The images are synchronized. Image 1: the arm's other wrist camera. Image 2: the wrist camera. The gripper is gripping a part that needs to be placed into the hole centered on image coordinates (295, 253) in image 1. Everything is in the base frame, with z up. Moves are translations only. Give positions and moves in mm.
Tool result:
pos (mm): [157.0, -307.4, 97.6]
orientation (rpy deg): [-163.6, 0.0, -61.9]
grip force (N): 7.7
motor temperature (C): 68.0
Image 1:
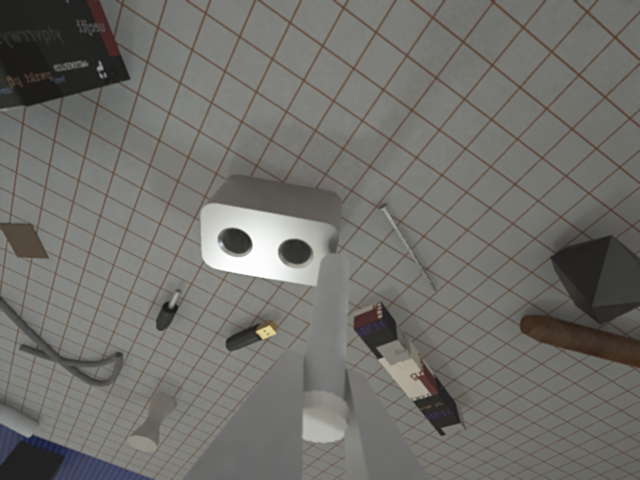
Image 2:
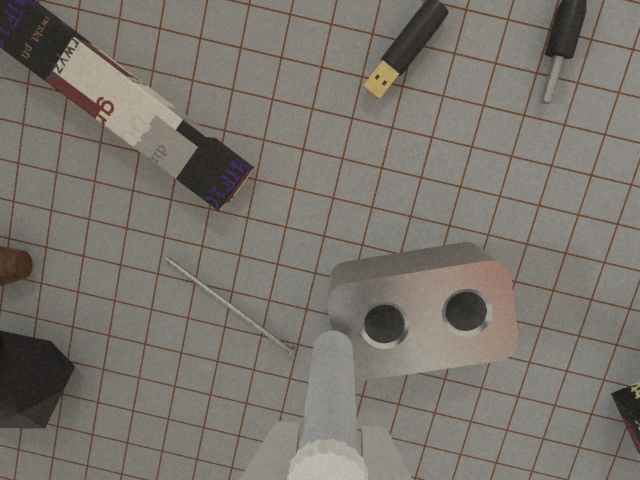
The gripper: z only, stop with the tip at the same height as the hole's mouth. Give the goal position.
[157.0, -307.4, 90.8]
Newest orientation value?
[-163.6, 0.0, -61.9]
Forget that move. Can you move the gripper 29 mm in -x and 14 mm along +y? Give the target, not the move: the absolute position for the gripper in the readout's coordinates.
[128.0, -293.4, 97.6]
